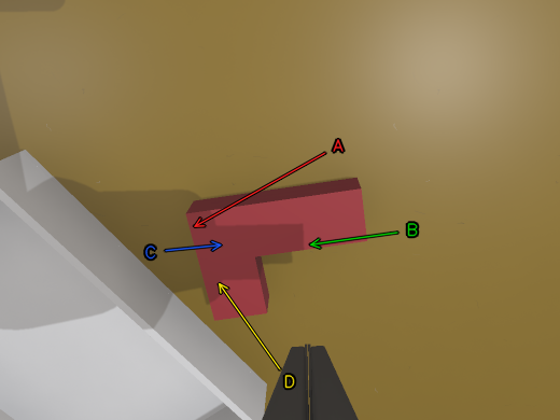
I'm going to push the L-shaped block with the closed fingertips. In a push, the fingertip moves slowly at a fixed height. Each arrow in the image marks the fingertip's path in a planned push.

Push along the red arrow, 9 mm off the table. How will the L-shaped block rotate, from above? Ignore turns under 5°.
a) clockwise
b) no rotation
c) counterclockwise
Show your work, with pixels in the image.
The push goes from (325, 153) to (194, 226).
In the image, it goes mostly left.
The center of mass is at (266, 238).
The push's line passes above the center of mass.
Pushing left, above the center of mass, turns it counterclockwise.
Answer: c
